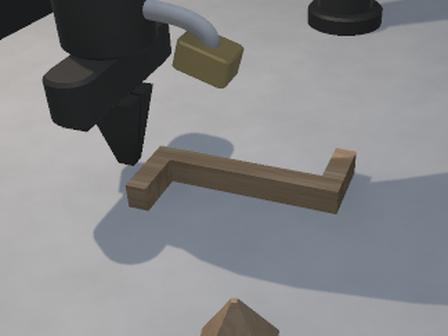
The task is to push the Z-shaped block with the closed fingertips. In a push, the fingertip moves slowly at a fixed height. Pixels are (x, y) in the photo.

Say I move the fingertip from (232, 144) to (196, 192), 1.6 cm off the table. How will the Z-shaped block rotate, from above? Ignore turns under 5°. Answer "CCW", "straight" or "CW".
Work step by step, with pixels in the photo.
In the photo, it goes mostly down.
The center of mass is at (244, 178). Projected to the push's height, it's at (244, 172).
The push's line passes left of the center of mass.
Pushing down, left of the center of mass, turns it counterclockwise.
Answer: CCW
